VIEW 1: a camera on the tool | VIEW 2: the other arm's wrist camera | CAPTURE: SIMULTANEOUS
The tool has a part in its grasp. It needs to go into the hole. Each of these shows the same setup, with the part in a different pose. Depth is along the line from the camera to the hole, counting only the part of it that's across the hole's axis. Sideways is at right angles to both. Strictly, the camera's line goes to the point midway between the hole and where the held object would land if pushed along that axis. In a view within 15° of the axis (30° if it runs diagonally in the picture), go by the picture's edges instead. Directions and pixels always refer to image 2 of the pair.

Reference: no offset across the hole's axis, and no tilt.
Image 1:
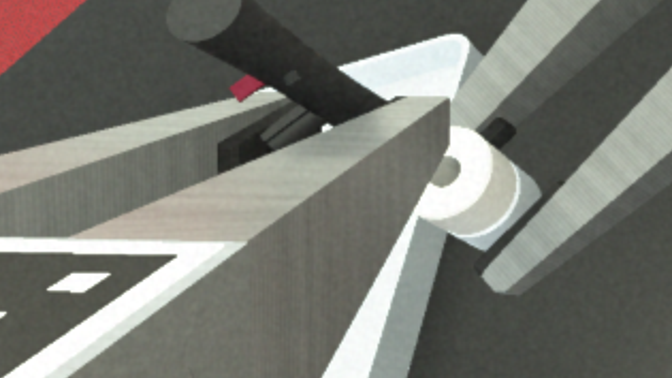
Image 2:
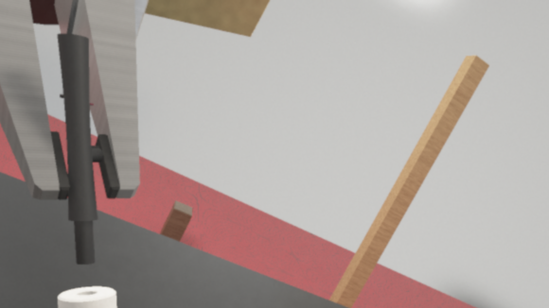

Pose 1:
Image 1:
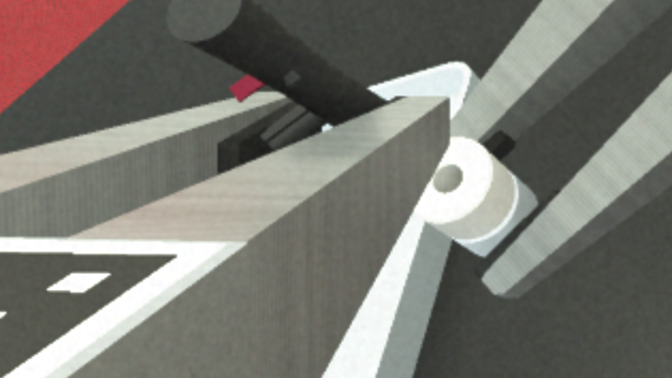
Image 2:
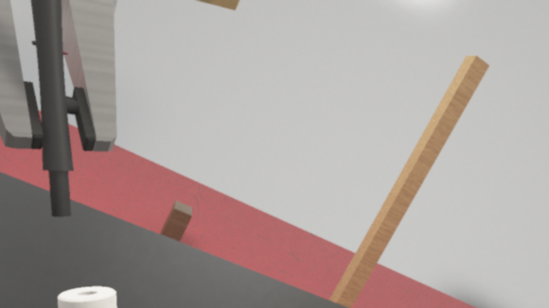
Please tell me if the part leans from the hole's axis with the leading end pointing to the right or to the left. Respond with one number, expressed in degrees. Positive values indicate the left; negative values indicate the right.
-1
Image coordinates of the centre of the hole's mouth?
(87, 292)
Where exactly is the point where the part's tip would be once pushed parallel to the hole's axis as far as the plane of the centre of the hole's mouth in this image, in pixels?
(66, 293)
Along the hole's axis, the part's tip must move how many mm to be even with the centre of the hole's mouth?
17.1 mm

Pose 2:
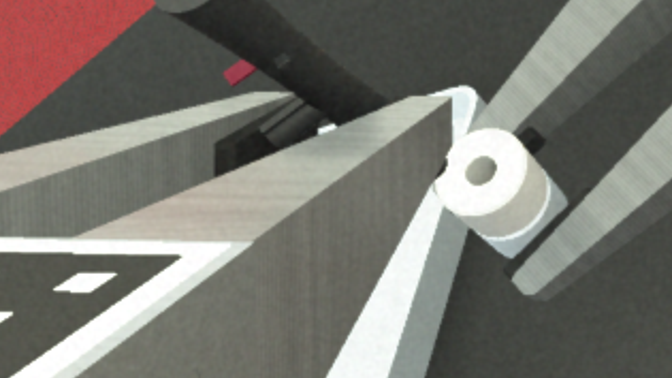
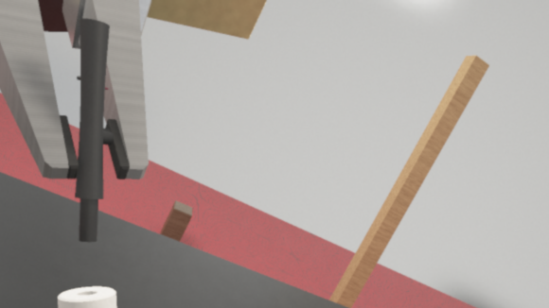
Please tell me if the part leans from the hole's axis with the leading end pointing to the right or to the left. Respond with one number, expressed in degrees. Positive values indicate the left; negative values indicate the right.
4
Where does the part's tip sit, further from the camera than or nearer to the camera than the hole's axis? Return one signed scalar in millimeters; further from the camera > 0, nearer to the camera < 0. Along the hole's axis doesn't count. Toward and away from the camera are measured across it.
3.3
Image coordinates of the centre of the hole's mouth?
(87, 292)
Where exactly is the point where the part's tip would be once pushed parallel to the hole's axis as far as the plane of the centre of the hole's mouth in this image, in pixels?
(90, 289)
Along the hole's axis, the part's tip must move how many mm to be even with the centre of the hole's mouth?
11.1 mm

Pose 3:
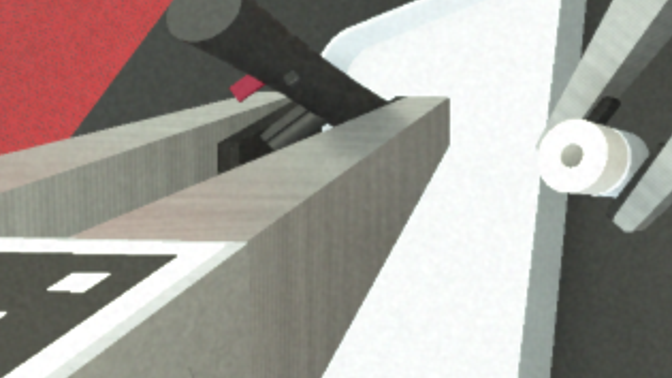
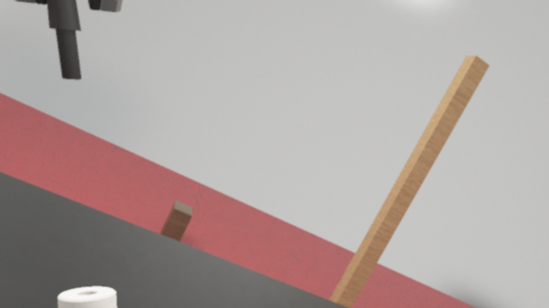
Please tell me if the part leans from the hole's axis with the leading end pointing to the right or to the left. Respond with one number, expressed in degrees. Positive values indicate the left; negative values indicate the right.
-4
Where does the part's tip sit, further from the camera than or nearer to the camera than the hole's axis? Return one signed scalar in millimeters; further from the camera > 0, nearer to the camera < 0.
3.2
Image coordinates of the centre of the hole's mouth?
(87, 292)
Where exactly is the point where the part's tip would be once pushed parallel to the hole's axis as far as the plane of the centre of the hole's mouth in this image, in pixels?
(83, 289)
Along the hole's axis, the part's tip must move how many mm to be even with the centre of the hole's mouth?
46.1 mm

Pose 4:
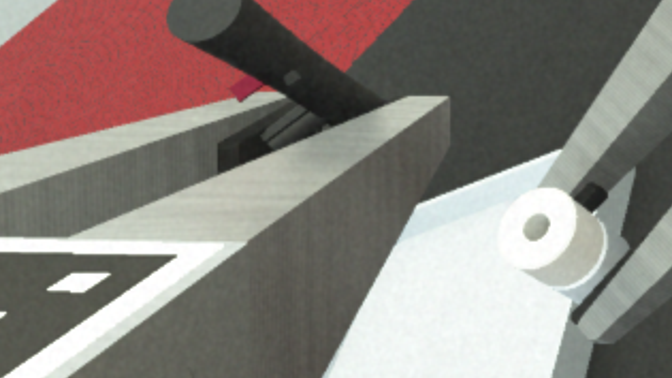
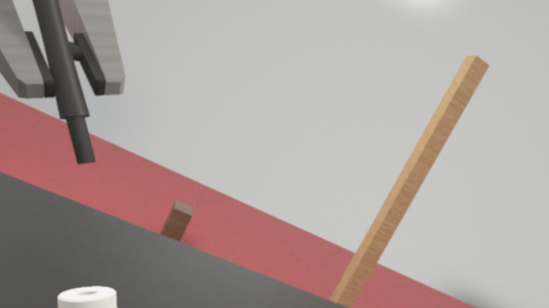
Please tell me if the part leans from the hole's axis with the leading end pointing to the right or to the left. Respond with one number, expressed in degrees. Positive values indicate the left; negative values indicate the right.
-10
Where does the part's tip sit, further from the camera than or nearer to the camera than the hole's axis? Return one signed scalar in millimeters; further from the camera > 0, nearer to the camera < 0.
0.2
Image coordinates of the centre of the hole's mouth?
(87, 292)
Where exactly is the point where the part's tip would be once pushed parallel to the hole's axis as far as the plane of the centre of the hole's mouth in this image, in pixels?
(93, 292)
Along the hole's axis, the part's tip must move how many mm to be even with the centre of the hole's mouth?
28.5 mm

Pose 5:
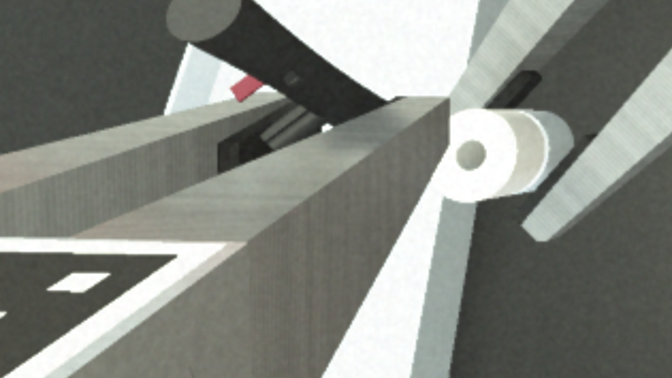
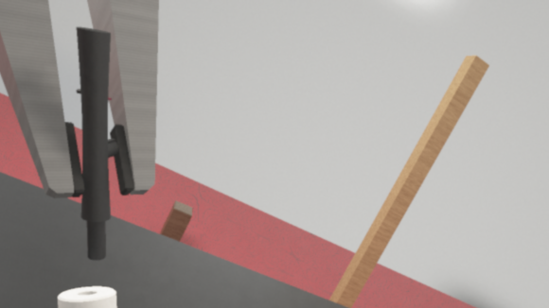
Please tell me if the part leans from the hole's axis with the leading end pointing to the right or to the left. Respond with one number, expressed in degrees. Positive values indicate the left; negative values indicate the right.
2
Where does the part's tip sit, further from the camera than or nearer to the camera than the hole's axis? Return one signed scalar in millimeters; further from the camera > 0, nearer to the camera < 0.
0.5
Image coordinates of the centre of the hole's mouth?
(87, 292)
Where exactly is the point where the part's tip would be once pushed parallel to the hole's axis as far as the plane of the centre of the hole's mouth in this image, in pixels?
(98, 291)
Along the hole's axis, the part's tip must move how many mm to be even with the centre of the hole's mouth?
7.9 mm
